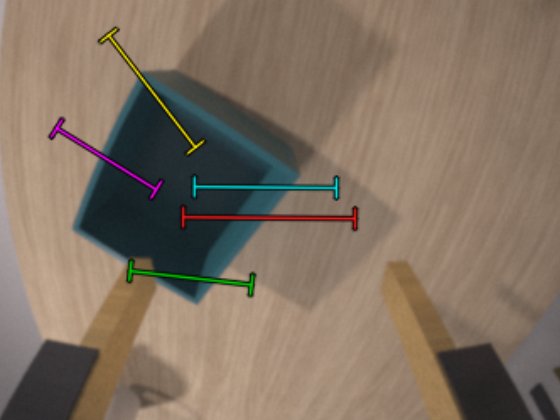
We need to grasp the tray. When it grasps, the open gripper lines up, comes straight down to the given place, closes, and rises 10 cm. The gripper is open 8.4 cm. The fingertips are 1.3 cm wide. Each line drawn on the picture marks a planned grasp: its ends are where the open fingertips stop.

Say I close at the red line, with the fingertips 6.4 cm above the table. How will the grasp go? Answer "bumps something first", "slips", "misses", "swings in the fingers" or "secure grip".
misses
